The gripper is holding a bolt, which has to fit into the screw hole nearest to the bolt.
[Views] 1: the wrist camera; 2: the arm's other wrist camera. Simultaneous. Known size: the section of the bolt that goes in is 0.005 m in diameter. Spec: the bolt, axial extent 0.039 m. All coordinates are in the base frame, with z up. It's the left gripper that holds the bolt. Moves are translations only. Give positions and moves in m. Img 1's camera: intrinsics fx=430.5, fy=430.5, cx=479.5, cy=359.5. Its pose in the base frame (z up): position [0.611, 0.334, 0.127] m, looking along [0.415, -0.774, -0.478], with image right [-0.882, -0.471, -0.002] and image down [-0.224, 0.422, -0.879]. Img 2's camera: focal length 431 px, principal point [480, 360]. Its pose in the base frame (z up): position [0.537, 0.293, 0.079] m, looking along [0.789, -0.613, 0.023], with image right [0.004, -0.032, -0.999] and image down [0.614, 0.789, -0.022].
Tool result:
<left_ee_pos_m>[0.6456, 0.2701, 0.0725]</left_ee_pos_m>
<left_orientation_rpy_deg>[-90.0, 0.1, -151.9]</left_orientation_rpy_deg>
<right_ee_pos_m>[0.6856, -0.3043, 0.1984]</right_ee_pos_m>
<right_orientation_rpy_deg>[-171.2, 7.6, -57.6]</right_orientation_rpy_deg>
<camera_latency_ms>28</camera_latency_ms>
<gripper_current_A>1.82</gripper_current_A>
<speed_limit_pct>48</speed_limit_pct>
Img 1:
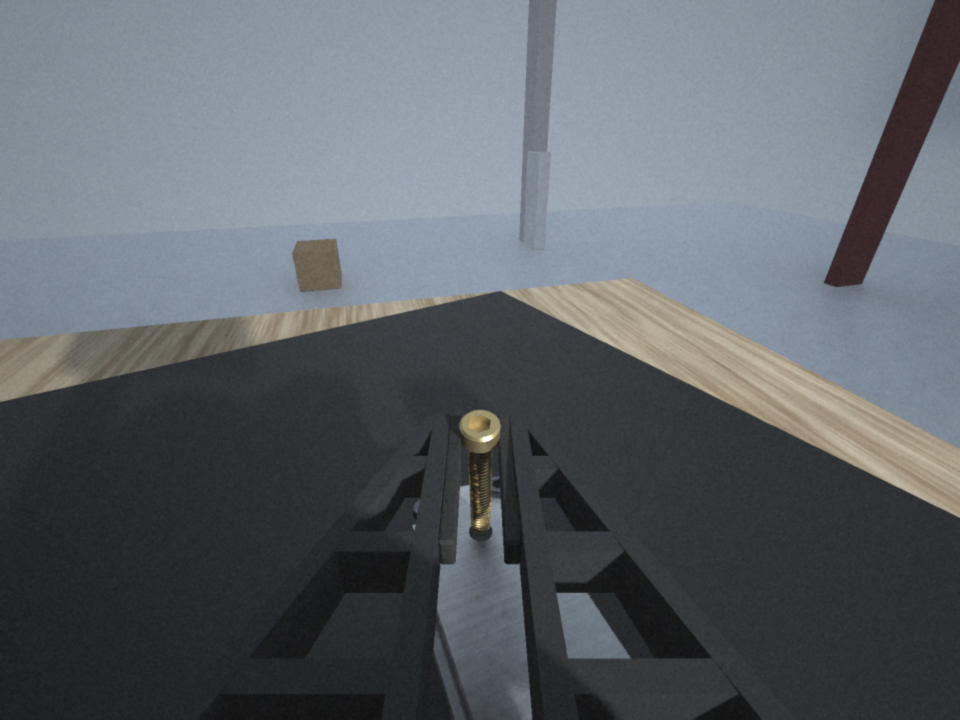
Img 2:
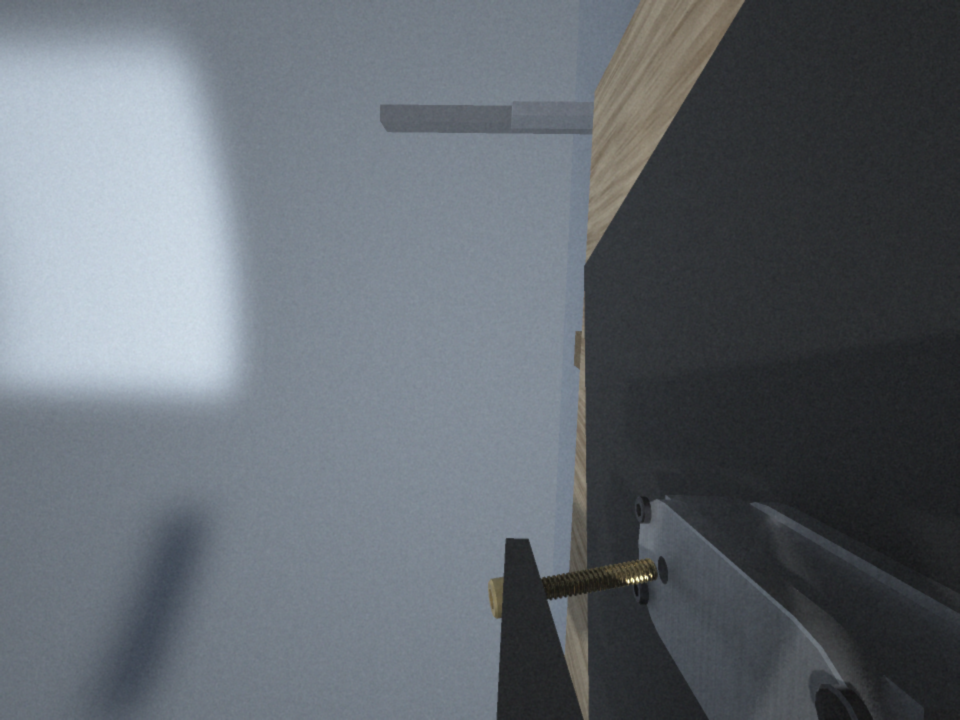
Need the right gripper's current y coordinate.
-0.3043 m
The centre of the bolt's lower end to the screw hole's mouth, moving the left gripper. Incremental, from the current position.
[-0.0001, 0.0002, -0.0024]
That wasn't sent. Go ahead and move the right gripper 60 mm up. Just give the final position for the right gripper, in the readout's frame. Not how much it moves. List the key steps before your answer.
Now at [0.6856, -0.3043, 0.1984]
Move by [0.0000, 0.0000, 0.0600]
x: 0.6856 + 0.0000 = 0.6856
y: -0.3043 + 0.0000 = -0.3043
z: 0.1984 + 0.0600 = 0.2584
Answer: [0.6856, -0.3043, 0.2584]
